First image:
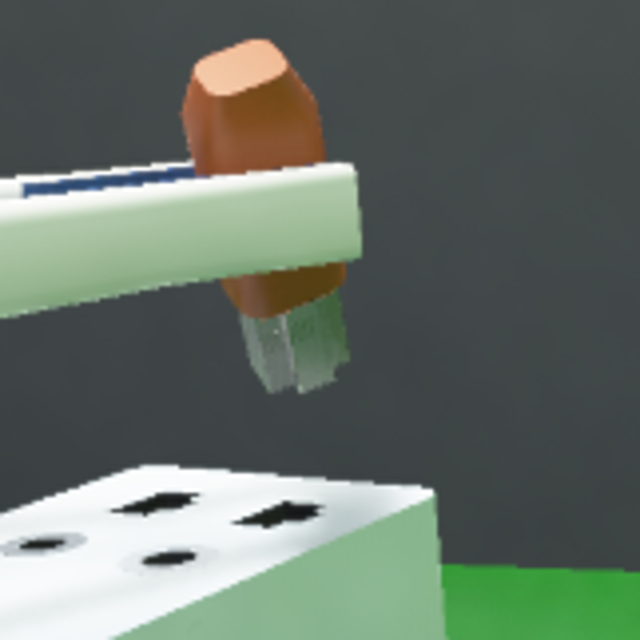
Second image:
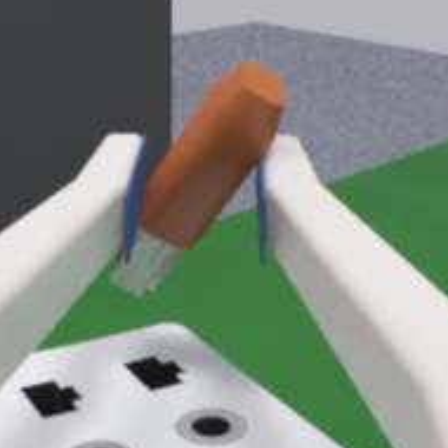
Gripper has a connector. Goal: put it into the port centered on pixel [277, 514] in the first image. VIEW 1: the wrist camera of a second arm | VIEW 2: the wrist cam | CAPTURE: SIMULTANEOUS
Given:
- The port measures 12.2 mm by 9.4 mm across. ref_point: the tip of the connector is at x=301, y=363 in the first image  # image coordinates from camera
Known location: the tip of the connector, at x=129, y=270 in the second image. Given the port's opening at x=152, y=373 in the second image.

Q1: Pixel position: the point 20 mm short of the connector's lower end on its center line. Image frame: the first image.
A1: x=277, y=250

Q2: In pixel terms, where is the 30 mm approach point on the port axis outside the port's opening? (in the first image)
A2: x=256, y=287

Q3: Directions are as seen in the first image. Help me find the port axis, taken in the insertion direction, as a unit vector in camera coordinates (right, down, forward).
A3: [0.08, 0.98, 0.19]

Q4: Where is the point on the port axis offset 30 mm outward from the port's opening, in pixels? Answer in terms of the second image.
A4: x=151, y=228

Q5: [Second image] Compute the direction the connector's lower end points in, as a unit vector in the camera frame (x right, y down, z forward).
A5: [-0.47, 0.78, 0.41]

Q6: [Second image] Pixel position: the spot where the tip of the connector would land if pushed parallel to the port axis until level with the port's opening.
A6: x=131, y=355

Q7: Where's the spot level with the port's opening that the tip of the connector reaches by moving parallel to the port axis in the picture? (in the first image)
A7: x=313, y=498

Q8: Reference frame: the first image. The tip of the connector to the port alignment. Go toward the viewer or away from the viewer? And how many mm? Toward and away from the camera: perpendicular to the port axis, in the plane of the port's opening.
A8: Toward, 6.8 mm

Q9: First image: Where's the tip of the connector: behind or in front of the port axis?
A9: Behind

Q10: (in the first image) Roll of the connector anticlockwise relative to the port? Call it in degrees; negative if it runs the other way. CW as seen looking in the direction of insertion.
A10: -32

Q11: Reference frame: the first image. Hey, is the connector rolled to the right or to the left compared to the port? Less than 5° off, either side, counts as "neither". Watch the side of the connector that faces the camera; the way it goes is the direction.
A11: Left

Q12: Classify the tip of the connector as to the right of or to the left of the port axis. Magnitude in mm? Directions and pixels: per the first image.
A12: Right, 4.9 mm

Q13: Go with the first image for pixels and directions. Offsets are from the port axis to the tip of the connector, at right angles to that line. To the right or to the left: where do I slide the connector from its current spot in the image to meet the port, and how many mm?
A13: To the left, 4.9 mm

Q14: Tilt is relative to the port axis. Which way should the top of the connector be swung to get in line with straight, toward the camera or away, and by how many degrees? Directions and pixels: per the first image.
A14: Away from the camera, 34°

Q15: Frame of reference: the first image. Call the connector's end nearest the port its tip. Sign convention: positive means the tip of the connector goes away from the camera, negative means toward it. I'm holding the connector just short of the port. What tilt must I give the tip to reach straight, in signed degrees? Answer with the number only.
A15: -34

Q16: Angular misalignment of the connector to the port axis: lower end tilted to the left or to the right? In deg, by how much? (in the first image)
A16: Right, 5°

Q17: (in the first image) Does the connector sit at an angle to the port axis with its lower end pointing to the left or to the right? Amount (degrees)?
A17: Right, 5°
